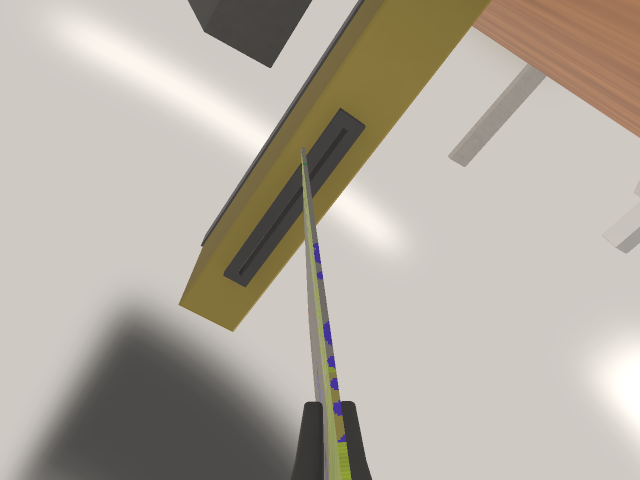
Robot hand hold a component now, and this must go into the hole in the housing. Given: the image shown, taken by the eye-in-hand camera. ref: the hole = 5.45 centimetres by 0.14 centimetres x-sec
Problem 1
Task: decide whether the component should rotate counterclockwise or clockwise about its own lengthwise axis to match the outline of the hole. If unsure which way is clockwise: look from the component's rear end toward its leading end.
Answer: clockwise

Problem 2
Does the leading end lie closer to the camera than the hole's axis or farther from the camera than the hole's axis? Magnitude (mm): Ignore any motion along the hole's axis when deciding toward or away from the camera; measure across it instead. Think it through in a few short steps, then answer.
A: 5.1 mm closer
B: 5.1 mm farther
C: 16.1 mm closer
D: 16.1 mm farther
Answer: Leading end at [306, 242], hole at [288, 207]
Gap along the axis ≈ 9.2 mm
Pushed straight in, it lands at [307, 226]
Its miss has a component of 16.1 px farther from the camera
Scale that way ≈ 3.15 px/mm
Offset = 16.1 / 3.15 = 5.1 mm
Final answer: B

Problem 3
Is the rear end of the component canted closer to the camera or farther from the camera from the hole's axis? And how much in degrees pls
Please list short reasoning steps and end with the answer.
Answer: Leading end at [306, 242]
50 mm back along its center line: [322, 390]
If it were straight, that would be at [298, 384]
The difference has a component of 5.1 px farther from the camera
At about 3.97 px/mm, that's 5.1 / 3.97 = 1.3 mm
Its rear end leans asin(1.3 / 50) = 1° that way, so its leading end points closer to the camera
Final answer: 1° farther
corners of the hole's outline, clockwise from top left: [341, 130], [345, 133], [243, 273], [239, 271]
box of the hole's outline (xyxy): [239, 130, 345, 273]
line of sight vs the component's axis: 33°
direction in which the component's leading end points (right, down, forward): [-0.08, -0.53, 0.84]
